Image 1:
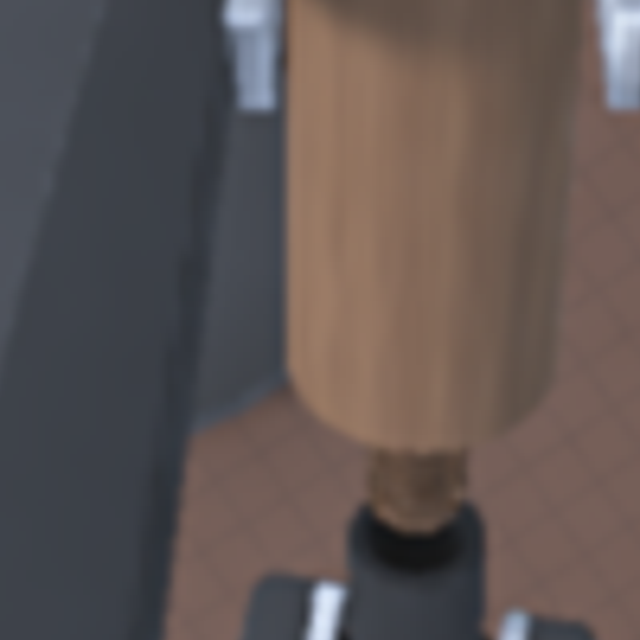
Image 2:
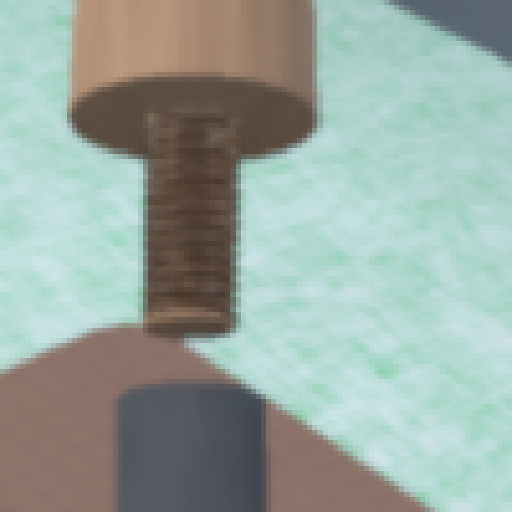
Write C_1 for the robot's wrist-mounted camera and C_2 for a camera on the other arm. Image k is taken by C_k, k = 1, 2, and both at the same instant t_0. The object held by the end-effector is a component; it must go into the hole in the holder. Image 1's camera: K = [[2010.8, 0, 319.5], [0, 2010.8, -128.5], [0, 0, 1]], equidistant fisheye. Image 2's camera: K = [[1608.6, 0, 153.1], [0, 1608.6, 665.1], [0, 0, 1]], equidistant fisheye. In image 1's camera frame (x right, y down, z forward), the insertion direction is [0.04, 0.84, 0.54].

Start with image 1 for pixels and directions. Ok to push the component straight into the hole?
Yes. It's lined up and straight, so slide it straight in.
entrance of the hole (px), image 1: (416, 534)
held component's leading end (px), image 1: (416, 493)
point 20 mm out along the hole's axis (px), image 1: (416, 371)
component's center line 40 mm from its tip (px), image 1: (431, 120)
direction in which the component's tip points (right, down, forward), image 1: [0.01, 0.83, 0.56]
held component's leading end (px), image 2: (189, 329)
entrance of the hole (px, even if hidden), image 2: (190, 396)
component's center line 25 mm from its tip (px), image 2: (194, 37)
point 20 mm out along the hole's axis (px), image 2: (186, 155)
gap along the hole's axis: 5.4 mm
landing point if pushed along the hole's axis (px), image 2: (190, 396)
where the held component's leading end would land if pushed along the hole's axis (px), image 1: (416, 534)
